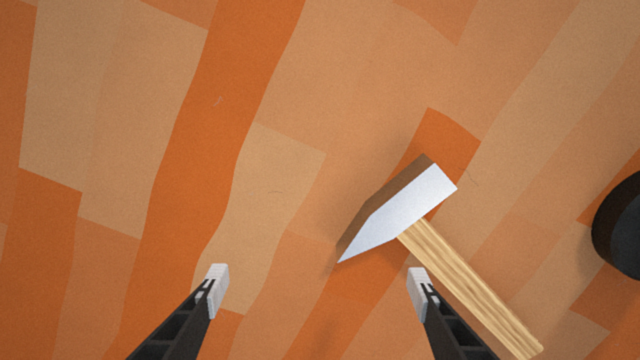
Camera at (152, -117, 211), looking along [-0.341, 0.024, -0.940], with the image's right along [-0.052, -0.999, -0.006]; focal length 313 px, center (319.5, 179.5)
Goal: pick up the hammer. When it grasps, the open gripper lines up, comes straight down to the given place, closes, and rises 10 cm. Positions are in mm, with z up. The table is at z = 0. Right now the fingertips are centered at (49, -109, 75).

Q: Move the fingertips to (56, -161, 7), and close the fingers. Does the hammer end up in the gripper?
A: Yes
